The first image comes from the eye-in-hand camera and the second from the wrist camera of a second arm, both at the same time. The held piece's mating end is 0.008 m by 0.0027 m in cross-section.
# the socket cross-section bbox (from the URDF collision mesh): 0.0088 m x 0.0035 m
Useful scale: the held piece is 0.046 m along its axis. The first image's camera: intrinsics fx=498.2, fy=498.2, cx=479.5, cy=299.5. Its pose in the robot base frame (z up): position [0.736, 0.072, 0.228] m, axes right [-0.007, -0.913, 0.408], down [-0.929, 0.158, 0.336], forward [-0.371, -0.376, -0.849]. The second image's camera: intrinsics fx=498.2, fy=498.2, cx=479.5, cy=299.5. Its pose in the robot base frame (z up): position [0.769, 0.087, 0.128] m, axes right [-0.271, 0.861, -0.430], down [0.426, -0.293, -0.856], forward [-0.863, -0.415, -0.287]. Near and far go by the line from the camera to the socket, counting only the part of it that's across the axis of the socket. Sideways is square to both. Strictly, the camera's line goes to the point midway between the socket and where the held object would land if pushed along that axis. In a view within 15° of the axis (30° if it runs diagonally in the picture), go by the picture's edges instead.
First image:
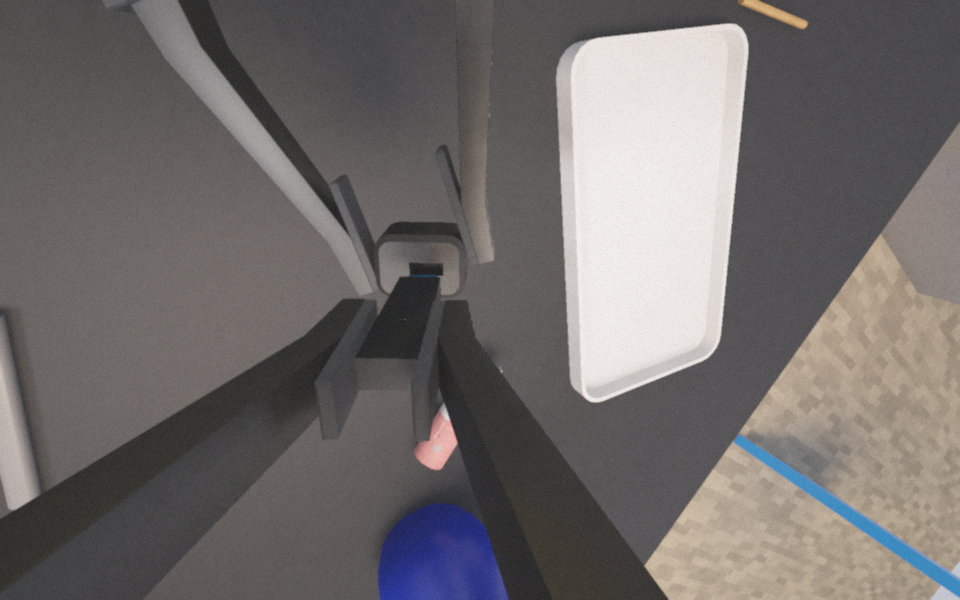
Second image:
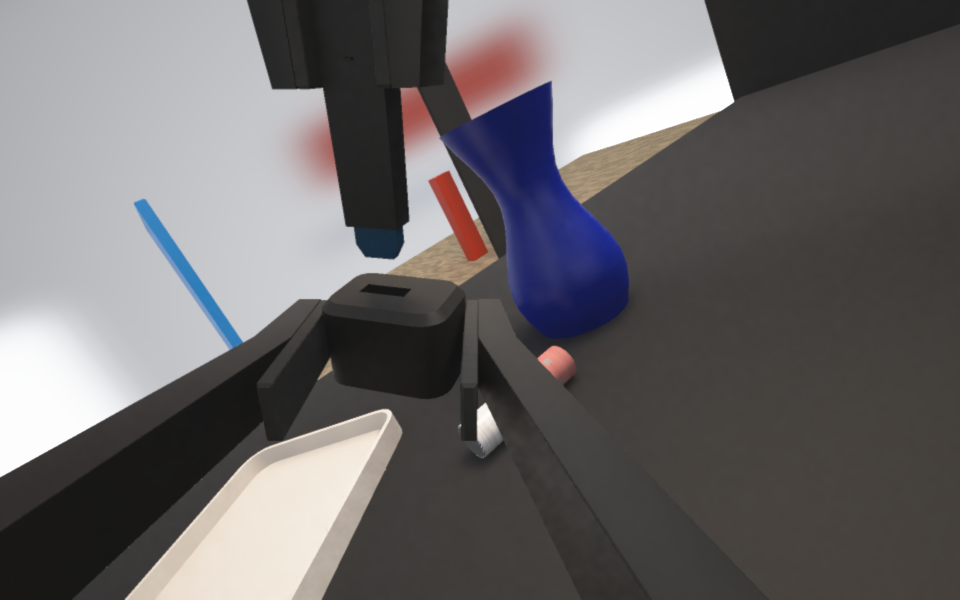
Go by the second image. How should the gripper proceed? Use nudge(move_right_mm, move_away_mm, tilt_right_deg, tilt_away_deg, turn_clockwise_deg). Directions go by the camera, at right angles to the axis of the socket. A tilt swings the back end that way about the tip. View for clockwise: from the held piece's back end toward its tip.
nudge(0.0, -0.3, 0, -1, 0)
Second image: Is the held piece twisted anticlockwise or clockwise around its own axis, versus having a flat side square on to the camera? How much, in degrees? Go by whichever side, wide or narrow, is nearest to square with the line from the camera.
Clockwise, 29.0°
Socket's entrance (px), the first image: (426, 269)
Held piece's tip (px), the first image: (423, 278)
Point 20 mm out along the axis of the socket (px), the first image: (414, 298)
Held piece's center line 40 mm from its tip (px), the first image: (395, 357)
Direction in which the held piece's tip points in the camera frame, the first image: [0.02, -0.38, 0.93]
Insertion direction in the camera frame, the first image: [0.02, -0.37, 0.93]
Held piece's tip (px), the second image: (381, 256)
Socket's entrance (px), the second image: (385, 290)
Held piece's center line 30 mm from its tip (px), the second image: (360, 68)
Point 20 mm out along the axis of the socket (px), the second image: (373, 179)
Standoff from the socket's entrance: 6.4 mm
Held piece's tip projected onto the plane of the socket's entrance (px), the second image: (385, 289)
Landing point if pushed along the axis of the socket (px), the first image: (426, 270)
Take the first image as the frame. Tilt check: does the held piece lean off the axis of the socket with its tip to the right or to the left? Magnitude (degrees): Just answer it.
Left, 0.6°
